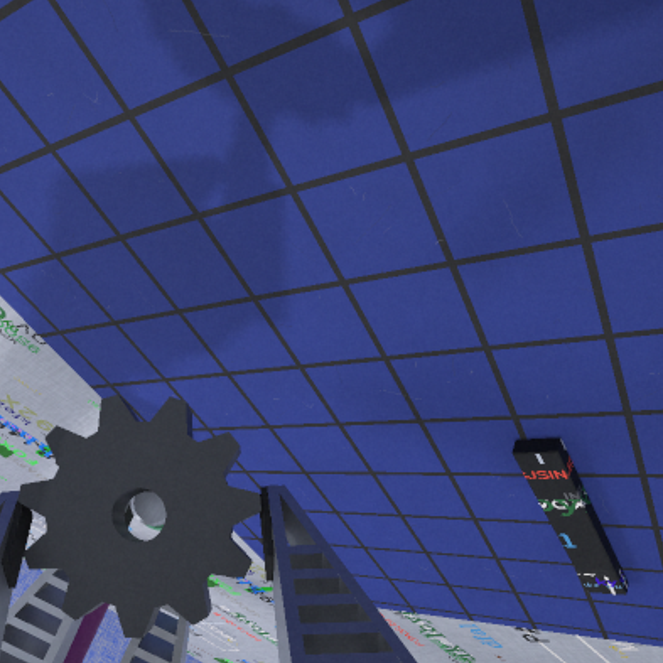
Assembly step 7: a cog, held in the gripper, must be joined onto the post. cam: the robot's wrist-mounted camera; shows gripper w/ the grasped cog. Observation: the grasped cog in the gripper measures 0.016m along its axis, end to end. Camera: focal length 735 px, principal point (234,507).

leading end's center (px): (149,516)
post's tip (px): (152,503)
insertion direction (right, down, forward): [-0.01, 0.01, 1.00]
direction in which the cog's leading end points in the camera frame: [0.02, 0.03, 1.00]
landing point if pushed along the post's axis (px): (150,516)
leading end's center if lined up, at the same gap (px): (151,503)
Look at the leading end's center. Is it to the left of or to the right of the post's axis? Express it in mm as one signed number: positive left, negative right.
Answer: 0.5
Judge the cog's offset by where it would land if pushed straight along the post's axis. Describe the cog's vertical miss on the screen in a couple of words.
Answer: Too far down
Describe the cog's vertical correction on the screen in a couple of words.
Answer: Move it up
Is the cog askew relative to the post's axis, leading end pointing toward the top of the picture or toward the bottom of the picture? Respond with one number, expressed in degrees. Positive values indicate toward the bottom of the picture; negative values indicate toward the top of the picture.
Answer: 1.2
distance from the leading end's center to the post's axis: 3.1 mm
